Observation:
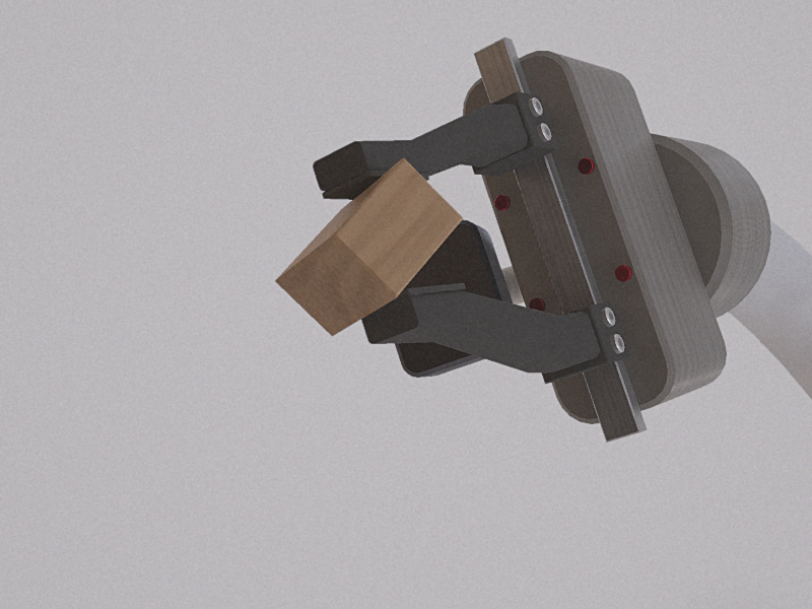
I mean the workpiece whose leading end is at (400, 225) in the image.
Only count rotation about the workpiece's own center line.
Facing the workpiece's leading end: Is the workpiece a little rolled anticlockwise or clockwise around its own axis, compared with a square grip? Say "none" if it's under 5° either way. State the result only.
anticlockwise
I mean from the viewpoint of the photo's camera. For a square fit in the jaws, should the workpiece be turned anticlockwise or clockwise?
clockwise
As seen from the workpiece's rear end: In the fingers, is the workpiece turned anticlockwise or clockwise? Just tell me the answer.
clockwise
